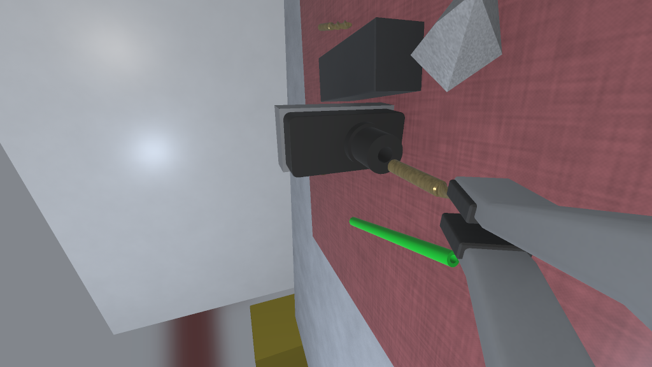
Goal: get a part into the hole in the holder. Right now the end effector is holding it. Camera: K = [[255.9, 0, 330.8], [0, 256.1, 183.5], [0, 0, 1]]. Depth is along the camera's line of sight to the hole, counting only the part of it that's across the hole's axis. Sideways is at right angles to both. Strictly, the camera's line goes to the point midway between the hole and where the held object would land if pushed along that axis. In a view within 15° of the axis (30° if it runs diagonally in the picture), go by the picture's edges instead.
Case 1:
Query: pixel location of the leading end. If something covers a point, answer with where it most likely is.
(392, 165)
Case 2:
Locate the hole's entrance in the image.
(385, 154)
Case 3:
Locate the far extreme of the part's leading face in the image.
(396, 167)
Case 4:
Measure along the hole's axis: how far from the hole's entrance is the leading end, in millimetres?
8 mm
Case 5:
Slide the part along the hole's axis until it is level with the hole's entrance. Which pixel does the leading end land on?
(383, 160)
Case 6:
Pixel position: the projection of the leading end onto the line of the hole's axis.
(394, 160)
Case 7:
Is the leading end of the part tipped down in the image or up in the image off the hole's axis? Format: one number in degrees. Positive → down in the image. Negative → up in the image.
2
